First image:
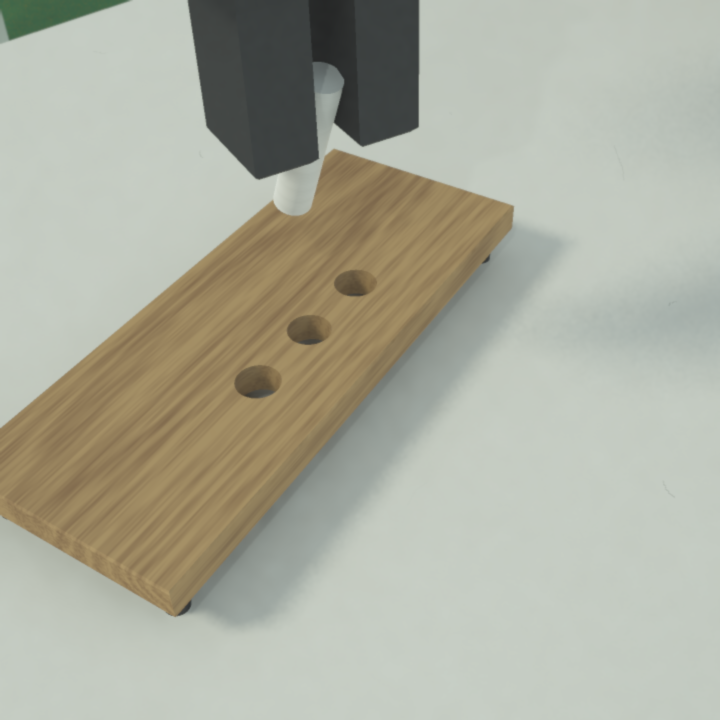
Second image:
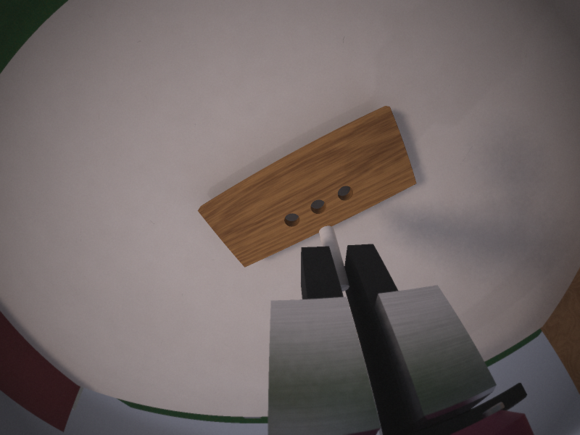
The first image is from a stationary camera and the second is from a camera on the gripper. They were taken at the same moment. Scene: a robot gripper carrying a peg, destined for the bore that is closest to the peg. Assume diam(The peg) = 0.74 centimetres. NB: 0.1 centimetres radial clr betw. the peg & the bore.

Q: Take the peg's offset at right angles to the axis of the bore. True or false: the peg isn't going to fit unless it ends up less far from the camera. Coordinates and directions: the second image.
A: False
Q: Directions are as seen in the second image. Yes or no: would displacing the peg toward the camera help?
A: No
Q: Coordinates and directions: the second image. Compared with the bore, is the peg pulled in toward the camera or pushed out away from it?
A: Pulled in
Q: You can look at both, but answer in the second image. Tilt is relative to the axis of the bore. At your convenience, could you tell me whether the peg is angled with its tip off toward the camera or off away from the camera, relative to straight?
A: Toward
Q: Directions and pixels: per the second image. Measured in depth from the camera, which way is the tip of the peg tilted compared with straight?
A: Toward the camera
